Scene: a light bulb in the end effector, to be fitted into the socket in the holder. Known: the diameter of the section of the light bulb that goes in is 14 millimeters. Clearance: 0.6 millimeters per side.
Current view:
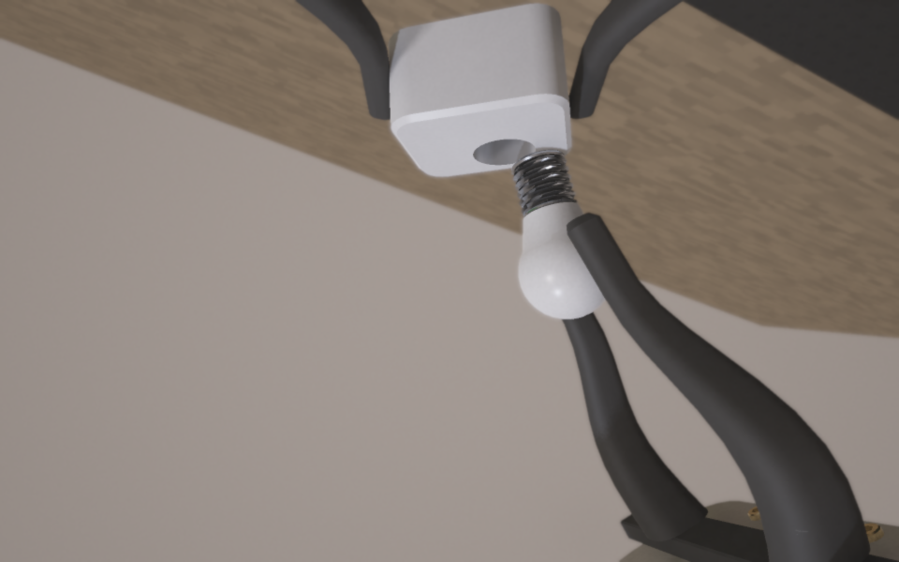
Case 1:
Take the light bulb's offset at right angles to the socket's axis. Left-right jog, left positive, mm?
7.9 mm

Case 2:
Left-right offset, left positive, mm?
-7.9 mm

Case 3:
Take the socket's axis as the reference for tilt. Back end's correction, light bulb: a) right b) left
b

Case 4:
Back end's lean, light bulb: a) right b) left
a

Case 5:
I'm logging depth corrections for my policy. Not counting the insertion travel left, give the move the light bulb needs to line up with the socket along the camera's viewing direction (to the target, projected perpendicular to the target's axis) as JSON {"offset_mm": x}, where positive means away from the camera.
{"offset_mm": -5.2}
